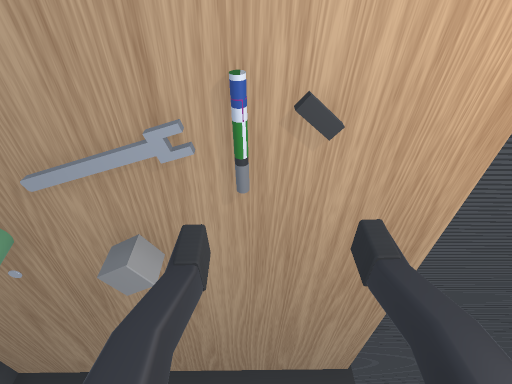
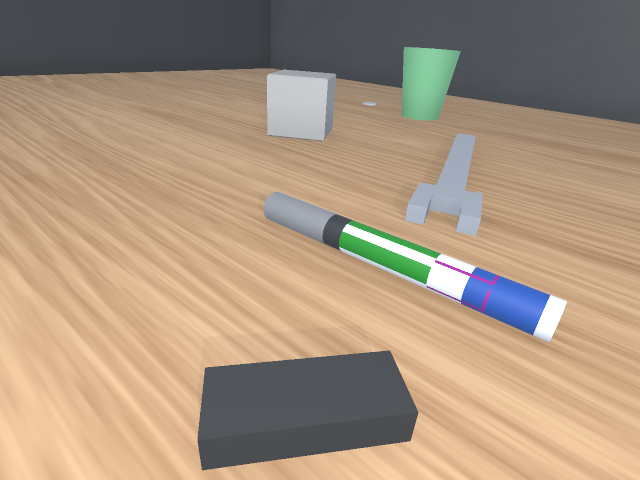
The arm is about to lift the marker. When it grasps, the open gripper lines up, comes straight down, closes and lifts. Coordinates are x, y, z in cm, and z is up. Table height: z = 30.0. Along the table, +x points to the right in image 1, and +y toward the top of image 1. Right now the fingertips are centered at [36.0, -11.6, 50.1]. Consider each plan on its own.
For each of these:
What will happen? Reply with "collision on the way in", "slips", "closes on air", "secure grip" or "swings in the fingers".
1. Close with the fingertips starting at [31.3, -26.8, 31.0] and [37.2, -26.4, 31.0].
closes on air
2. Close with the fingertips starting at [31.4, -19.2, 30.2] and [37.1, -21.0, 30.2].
secure grip
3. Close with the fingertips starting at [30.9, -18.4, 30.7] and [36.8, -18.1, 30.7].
secure grip
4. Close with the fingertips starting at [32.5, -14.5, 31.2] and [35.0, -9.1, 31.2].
collision on the way in
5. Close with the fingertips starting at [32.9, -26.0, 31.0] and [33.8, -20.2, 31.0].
collision on the way in
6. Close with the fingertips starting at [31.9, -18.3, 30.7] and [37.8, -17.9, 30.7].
secure grip
